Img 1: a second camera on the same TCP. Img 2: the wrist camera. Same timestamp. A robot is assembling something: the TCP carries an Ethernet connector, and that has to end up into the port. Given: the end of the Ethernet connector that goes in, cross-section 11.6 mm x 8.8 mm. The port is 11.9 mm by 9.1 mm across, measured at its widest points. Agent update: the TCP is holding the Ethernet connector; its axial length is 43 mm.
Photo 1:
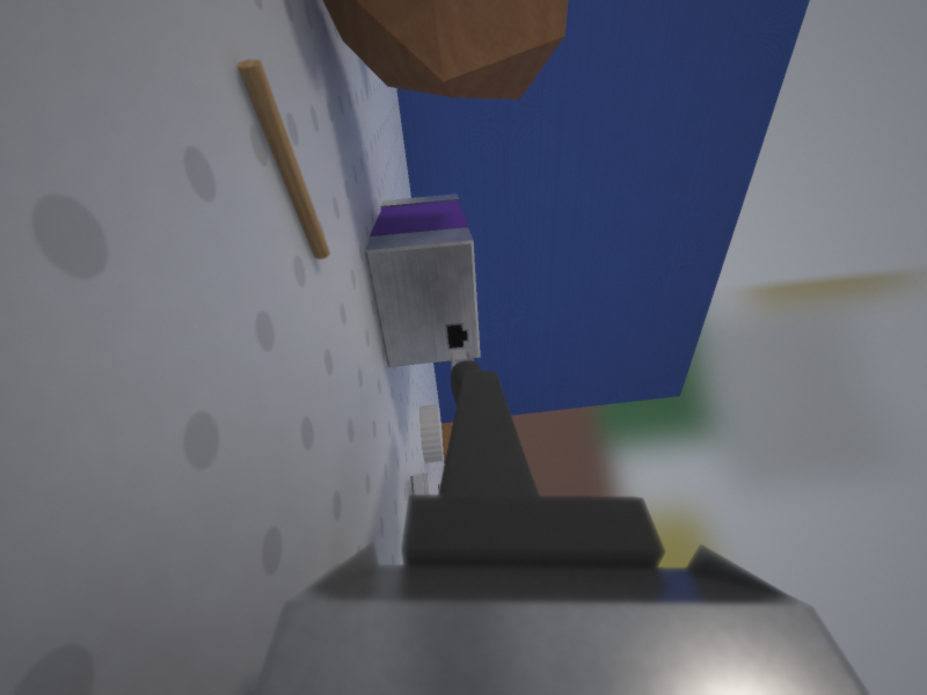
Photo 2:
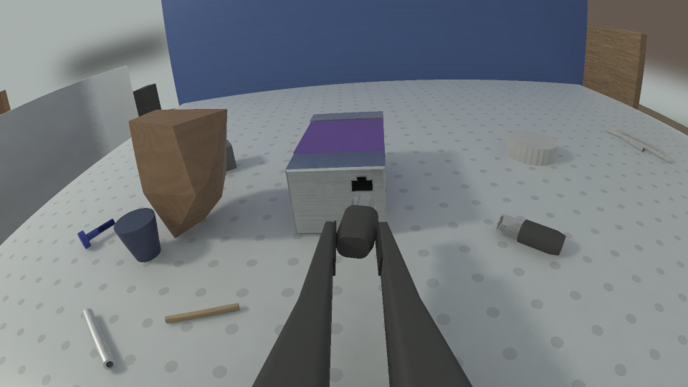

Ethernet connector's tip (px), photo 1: [459, 362]
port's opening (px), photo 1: [455, 336]
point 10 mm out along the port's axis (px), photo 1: [456, 347]
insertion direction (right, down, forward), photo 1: [-0.09, -0.50, 0.86]
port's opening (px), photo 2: [362, 185]
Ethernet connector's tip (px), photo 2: [364, 203]
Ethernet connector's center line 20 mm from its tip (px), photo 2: [360, 221]
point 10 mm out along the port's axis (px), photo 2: [361, 194]
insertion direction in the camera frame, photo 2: [0.08, -0.49, 0.87]
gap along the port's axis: 19.7 mm
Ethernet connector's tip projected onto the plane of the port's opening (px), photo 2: [365, 185]
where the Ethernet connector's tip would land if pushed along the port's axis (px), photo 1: [455, 340]
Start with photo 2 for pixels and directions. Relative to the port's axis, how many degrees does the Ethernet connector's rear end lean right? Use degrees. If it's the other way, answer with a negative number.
-5
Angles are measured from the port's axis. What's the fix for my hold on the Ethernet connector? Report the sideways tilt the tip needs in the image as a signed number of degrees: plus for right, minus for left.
-5°
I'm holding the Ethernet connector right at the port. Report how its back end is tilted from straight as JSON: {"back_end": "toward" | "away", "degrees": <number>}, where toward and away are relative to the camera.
{"back_end": "toward", "degrees": 6}
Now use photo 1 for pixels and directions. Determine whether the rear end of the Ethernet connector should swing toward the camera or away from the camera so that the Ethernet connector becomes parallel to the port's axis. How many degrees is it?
4° away
